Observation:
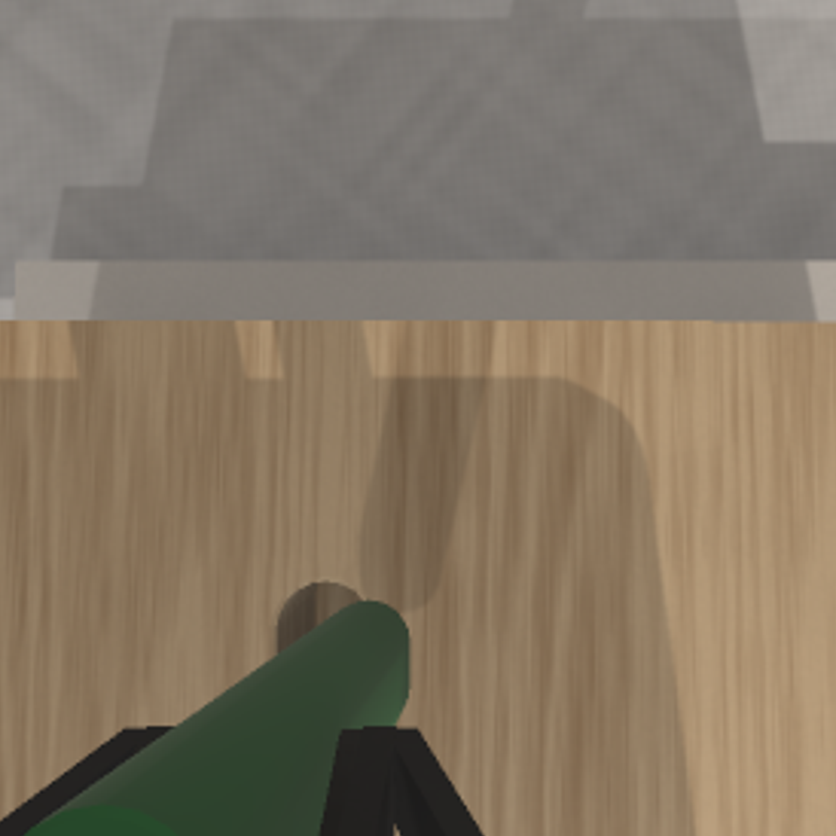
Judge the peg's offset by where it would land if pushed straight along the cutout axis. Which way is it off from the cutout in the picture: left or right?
Right
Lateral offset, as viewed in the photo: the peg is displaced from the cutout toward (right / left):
Right
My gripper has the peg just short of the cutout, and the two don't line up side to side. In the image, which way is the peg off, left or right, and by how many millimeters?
Right, 5.2 mm
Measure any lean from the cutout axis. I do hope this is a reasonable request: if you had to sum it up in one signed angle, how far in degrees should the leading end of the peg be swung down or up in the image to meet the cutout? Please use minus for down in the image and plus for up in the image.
+3.5°
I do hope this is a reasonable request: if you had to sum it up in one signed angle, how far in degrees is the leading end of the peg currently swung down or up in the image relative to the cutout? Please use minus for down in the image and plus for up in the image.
-3.5°
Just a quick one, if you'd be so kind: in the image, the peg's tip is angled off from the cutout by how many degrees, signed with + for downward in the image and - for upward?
+3.5°
